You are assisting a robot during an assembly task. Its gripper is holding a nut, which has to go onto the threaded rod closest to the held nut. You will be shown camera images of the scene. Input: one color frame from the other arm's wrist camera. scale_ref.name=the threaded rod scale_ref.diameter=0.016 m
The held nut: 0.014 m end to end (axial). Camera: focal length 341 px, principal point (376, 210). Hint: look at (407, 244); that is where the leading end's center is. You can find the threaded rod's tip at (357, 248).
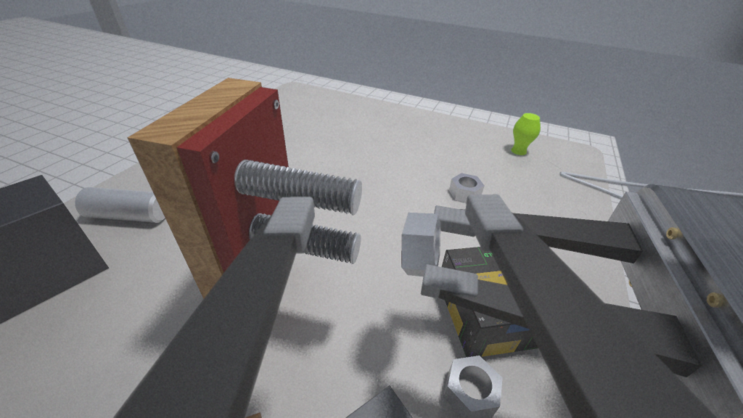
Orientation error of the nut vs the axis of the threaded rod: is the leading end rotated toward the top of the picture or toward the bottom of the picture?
Down
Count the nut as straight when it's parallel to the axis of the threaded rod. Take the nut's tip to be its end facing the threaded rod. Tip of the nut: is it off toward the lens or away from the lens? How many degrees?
Away from the lens, 9°
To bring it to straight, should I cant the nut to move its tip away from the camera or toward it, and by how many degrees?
Tip toward the camera, 9°
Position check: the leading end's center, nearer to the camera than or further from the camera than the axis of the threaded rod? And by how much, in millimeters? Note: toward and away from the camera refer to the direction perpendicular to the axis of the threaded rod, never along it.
Hard to tell from this view: probably between 13.0 mm nearer and 1.0 mm nearer. I'd look again from closer, or from another side.
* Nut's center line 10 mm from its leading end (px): (429, 245)
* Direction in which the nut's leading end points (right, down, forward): [-0.96, -0.04, 0.29]
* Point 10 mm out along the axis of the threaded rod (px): (376, 253)
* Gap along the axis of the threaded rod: 24.0 mm
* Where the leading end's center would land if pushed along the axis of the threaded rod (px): (357, 234)
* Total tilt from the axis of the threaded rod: 11°
